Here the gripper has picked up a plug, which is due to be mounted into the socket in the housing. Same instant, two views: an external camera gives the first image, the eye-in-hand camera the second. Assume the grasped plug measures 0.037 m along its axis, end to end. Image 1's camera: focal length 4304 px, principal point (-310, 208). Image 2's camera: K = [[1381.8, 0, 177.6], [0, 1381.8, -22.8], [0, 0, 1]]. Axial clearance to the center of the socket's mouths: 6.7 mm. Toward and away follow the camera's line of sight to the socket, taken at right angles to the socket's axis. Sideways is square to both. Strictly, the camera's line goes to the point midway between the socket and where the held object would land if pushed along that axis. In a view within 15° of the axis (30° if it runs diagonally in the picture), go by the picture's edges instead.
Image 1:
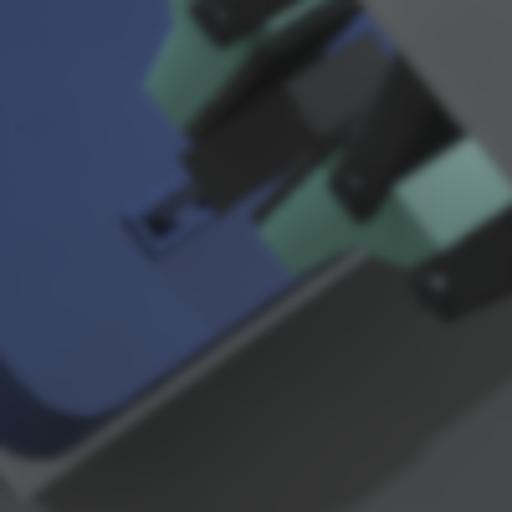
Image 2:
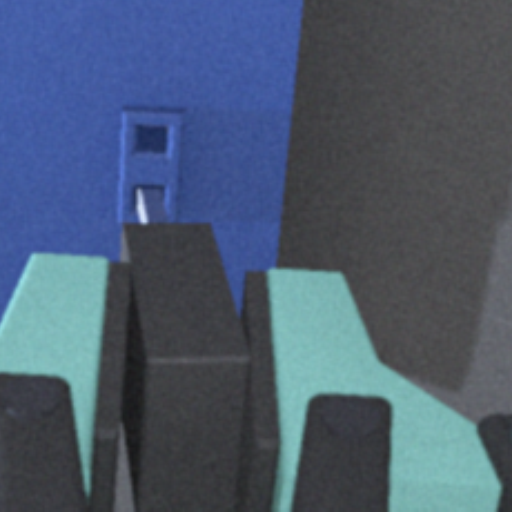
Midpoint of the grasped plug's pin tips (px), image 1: (183, 198)
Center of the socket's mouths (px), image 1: (181, 208)
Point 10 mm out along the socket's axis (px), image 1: (213, 173)
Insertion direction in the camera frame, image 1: [-0.30, 0.43, 0.85]
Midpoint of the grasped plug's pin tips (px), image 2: (147, 230)
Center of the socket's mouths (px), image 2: (150, 171)
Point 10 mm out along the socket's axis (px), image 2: (148, 221)
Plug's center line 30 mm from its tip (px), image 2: (183, 395)
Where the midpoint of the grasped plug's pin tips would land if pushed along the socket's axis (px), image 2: (149, 197)
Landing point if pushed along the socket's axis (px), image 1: (162, 220)

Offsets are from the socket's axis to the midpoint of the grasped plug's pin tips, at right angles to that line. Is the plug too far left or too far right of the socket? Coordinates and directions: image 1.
left

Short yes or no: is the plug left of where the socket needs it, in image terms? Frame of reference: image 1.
Yes

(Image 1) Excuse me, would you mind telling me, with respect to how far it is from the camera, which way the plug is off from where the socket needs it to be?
Too near the camera

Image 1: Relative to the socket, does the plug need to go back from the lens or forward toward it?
Back from the lens, 3.5 mm.
